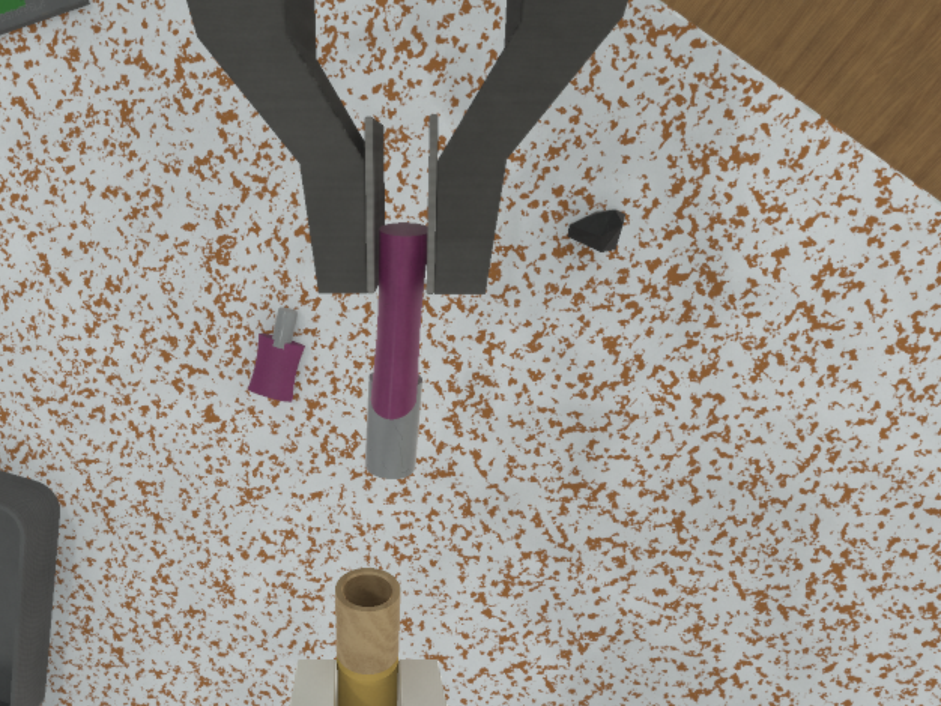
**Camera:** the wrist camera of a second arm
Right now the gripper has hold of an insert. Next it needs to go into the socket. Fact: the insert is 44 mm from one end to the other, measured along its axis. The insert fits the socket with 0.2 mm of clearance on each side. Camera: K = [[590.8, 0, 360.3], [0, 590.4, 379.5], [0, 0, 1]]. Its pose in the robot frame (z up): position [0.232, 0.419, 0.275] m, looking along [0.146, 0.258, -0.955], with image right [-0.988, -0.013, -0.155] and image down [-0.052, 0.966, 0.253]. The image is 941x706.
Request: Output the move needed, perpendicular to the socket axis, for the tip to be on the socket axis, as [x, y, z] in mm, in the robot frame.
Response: [4.1, 0.0, 0.4]
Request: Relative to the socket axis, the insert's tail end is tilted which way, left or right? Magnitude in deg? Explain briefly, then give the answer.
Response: Tip at [389, 467]
30 mm back along its center line: [400, 311]
If it were straight, that would be at [392, 310]
The difference has a component of 7.2 px right
At about 5.86 px/mm, that's 7.2 / 5.86 = 1.2 mm
Its tail end leans asin(1.2 / 30) = 2° that way, so its tip points left
So: right, 2°
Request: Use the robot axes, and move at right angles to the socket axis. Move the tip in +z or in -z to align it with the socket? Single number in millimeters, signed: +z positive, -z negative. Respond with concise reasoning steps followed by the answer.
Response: Move right ≈ -4.1 mm, along [-0.99, -0.01, -0.12]
Move away from the camera ≈ 0.1 mm, along [0.12, -0.08, -0.99]
z: -4.1 × -0.12 + 0.1 × -0.99 = 0.4 mm
So: 0.4
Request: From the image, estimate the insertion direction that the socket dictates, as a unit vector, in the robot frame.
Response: [0.00, 1.00, -0.09]
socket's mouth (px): [367, 588]
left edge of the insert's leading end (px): [365, 465]
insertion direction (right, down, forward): [0.00, 0.94, 0.34]
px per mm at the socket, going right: 4.9
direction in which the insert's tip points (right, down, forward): [-0.04, 0.94, 0.34]
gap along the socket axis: 28.0 mm
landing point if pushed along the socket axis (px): [387, 589]
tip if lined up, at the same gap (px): [368, 466]
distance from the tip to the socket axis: 4.1 mm
